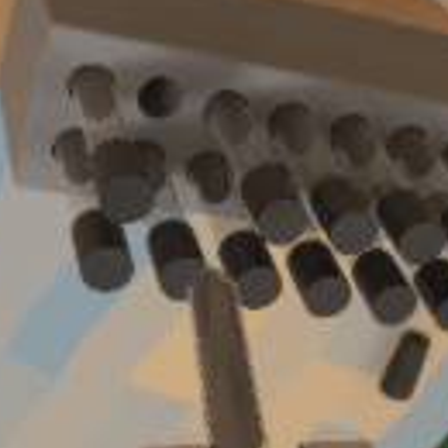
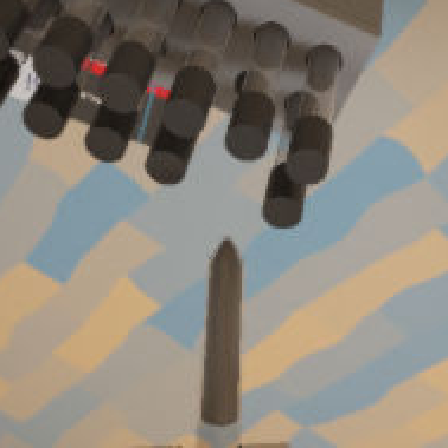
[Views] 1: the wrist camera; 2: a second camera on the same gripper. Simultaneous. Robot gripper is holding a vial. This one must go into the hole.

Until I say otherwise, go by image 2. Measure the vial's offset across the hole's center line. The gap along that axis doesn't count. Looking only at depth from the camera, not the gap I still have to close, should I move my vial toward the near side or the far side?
Toward the far side.
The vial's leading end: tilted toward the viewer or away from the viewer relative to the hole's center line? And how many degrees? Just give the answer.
Toward, 4°
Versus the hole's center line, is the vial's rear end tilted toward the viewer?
No
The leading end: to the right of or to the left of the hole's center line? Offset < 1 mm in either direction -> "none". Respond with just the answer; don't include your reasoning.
Right
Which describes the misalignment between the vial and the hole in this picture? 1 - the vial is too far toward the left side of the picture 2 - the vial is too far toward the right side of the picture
2
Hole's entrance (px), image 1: (160, 98)
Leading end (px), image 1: (208, 270)
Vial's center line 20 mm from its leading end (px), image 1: (219, 333)
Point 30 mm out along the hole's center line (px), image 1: (188, 165)
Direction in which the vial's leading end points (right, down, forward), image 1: [-0.13, -0.52, 0.84]
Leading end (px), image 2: (227, 239)
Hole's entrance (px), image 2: (251, 86)
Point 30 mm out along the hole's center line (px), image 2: (235, 148)
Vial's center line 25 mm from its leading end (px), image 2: (223, 326)
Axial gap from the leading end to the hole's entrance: 65.3 mm
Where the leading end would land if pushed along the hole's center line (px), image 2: (264, 85)
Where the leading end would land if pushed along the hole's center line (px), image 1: (144, 102)
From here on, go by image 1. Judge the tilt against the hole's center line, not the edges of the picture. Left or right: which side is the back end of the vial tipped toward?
Left
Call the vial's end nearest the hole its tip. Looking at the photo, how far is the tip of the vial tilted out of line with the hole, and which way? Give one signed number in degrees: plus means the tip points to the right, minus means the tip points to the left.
6°
